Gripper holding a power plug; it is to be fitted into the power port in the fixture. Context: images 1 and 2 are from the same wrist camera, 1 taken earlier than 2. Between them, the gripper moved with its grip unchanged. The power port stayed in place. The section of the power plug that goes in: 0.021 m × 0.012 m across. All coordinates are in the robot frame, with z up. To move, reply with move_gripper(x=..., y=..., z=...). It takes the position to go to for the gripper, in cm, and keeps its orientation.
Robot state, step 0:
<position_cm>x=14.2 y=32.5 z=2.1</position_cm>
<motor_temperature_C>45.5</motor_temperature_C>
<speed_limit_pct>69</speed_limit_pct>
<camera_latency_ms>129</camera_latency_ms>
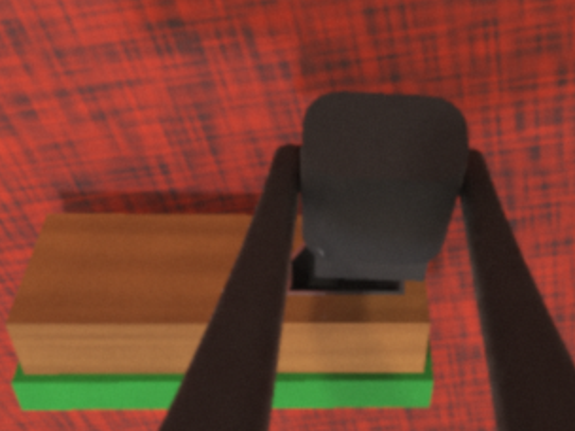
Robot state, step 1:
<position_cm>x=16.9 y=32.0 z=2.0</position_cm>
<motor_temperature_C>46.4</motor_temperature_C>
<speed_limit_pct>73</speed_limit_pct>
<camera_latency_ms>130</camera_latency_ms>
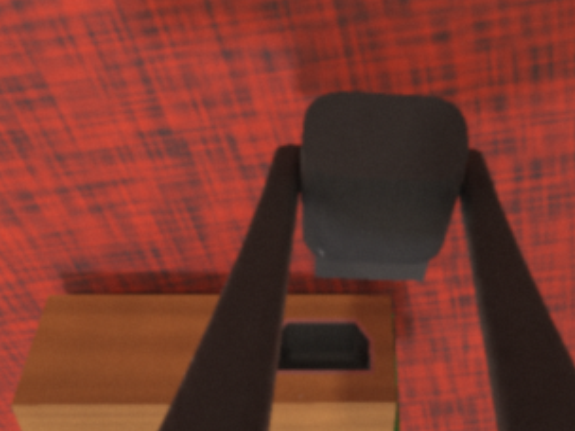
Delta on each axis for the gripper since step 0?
x=2.7 y=-0.5 z=-0.1
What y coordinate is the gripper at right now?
32.0 cm
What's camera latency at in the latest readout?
130 ms
